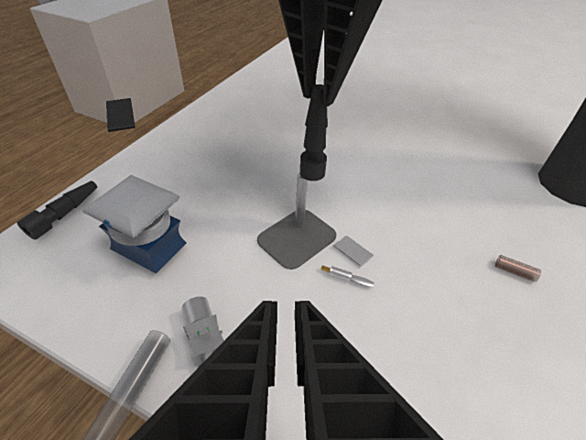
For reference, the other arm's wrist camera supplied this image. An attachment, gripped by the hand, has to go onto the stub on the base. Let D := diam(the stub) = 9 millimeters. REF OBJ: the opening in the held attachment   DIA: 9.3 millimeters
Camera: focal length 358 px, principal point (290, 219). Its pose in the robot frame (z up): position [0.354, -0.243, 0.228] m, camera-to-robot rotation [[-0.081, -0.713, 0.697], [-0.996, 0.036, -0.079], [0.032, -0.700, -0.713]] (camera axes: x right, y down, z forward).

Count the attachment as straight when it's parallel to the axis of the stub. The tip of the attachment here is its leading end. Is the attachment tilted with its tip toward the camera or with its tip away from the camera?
It's tilted 2° with its tip toward the camera.
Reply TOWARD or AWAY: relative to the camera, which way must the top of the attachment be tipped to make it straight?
TOWARD
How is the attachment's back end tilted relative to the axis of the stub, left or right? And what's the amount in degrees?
0 degrees
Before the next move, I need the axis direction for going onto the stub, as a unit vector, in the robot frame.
[0.00, 0.00, -1.00]
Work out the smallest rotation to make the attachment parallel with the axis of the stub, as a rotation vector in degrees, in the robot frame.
[0, -2, 0]
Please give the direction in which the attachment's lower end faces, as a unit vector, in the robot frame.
[-0.04, 0.00, -1.00]
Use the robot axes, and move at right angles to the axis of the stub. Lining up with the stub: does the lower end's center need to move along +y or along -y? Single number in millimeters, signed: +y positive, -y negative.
+7.6
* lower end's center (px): (312, 173)
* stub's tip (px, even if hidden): (302, 173)
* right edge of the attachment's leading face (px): (325, 174)
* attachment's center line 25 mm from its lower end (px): (314, 147)
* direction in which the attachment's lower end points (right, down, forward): [-0.03, 0.73, 0.69]
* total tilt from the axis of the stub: 2 degrees
